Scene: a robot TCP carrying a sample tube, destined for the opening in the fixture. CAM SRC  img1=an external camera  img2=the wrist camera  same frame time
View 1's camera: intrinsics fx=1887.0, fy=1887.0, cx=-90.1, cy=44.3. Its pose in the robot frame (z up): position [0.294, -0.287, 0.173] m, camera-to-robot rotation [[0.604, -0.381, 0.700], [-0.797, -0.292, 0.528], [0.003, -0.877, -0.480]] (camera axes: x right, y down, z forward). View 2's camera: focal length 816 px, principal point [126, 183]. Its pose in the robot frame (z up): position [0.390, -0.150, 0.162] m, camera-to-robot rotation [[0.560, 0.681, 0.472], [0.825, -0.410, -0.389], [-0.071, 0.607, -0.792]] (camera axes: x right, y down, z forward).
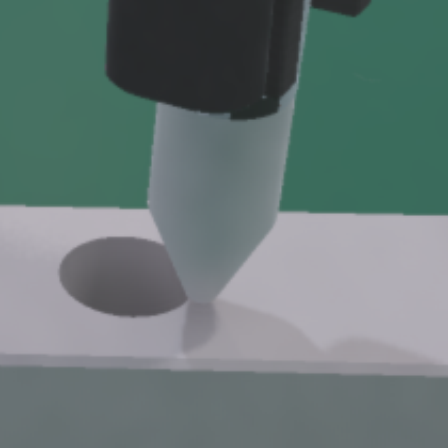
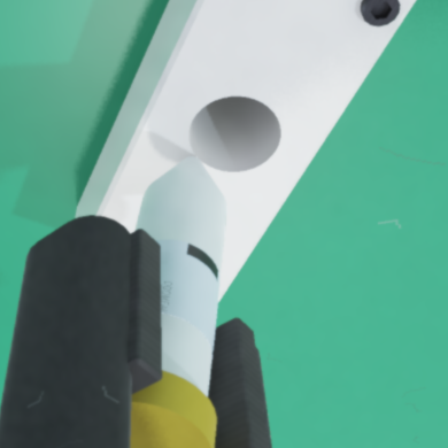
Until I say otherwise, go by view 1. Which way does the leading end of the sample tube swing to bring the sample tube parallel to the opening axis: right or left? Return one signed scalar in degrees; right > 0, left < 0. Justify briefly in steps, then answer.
Leading end at [201, 292]
20 mm back along its center line: [217, 167]
If it were straight, that would be at [214, 157]
The difference has a component of 3.5 px right
At about 8.45 px/mm, that's 3.5 / 8.45 = 0.4 mm
Its rear end leans asin(0.4 / 20) = 1° that way, so its leading end points left
So: 1

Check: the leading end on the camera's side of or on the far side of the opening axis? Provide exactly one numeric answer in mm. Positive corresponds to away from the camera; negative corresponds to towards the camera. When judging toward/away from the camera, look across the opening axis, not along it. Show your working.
View 1: leading end at [201, 292], opening at [127, 275]
View 2: leading end at [192, 164], opening at [234, 135]
Let g be the gap along the axis, d the offset away from view 1's camera, and s the offset to the right in view 1
s ≈ 9.4 mm
In view 1 it looks -1.4 mm out along the axis: 0.82 g + 0.58 d - 0.01 s = -1.4
In view 2 it looks -8.6 mm across the axis (right is positive): 0.81 d - 0.58 s = -8.6
Solving: g = 1.2 mm, d = -3.9 mm
So: -3.9

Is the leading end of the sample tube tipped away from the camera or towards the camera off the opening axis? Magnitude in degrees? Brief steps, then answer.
Leading end at [201, 292]
20 mm back along its center line: [217, 167]
If it were straight, that would be at [214, 157]
The difference has a component of 8.4 px towards the camera
At about 4.4 px/mm, that's 8.4 / 4.4 = 1.9 mm
Its rear end leans asin(1.9 / 20) = 5° that way, so its leading end points away from the camera
So: 5 degrees away

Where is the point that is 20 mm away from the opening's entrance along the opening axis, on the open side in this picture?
[137, 142]

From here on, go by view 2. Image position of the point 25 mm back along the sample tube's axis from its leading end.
[177, 246]

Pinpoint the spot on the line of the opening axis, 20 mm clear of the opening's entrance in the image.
[238, 200]

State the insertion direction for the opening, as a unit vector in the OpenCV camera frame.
[0.07, -0.61, 0.79]

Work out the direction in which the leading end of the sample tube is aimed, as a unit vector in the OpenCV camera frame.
[0.16, -0.58, 0.80]

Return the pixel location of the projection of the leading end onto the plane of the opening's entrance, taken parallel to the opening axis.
[192, 161]

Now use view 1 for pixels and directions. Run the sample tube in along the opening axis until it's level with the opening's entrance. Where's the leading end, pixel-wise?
[200, 300]
